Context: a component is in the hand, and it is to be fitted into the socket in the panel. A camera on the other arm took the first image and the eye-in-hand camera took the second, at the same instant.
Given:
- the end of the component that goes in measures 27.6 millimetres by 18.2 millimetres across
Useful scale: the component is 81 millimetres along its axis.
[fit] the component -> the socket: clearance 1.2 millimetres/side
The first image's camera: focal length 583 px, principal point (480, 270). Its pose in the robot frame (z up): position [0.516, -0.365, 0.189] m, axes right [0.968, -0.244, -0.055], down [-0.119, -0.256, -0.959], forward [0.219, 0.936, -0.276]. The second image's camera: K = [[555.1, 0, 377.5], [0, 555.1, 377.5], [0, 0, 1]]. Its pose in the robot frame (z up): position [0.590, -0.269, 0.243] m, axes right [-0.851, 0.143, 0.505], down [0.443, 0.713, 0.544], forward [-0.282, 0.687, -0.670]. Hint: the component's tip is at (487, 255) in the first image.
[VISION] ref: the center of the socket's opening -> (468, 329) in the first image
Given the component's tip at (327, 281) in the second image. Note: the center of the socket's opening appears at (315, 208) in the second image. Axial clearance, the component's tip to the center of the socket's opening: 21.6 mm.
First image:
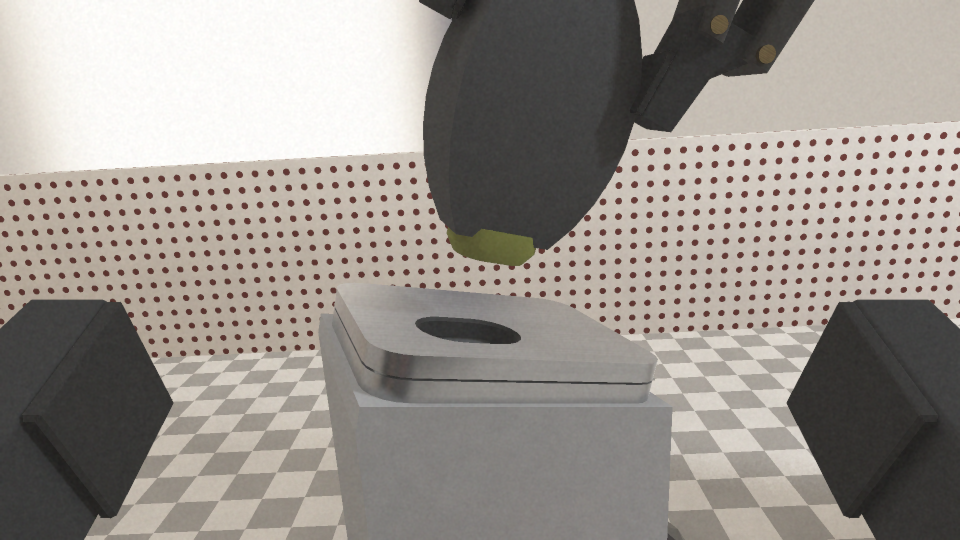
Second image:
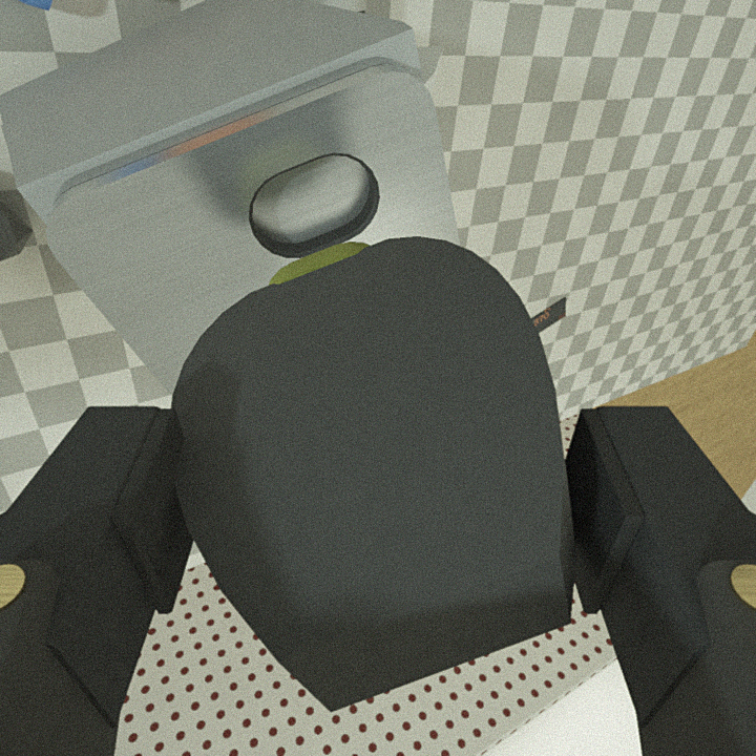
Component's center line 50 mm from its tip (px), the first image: (535, 84)
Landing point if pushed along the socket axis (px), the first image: (474, 324)
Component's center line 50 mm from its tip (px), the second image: (374, 439)
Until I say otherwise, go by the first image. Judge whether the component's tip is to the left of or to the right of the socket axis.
Right
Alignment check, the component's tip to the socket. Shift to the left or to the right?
Left
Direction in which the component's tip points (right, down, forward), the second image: [-0.21, -0.60, 0.77]
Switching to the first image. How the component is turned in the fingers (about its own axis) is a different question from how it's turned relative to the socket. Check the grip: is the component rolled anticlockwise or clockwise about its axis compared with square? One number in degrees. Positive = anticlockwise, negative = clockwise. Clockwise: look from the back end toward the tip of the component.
+17.4
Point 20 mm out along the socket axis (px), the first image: (481, 263)
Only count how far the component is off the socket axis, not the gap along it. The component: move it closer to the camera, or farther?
Closer
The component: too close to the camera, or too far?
Too far
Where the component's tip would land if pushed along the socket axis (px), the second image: (308, 233)
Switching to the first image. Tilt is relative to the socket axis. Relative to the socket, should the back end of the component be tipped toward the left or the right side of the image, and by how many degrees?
Toward the left side, 4.9 degrees
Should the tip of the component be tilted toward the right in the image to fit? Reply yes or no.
yes
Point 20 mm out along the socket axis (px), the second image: (334, 250)
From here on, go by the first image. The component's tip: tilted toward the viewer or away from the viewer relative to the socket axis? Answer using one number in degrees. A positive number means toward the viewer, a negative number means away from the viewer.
-4.9
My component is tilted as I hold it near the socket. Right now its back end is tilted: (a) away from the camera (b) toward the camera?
b
